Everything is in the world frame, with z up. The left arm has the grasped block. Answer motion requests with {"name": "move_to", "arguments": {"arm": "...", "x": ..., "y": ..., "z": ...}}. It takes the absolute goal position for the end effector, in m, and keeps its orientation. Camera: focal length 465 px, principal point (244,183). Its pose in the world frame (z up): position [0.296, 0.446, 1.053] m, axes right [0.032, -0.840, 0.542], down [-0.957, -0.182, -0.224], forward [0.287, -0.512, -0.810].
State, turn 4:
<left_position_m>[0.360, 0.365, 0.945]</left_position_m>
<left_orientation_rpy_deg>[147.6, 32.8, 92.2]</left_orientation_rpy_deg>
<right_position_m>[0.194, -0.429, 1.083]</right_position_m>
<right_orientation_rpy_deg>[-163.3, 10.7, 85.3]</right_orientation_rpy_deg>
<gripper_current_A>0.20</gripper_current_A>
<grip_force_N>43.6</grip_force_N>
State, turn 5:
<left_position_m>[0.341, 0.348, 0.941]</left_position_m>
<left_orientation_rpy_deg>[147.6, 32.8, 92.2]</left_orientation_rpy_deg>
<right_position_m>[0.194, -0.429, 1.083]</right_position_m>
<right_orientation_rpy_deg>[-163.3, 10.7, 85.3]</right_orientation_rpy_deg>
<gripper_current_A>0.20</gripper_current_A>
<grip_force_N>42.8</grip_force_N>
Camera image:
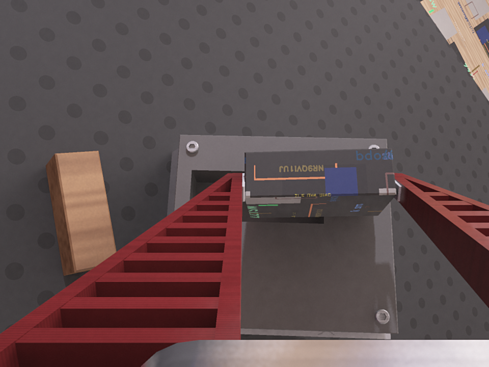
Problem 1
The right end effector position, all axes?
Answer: [0.194, -0.429, 1.083]
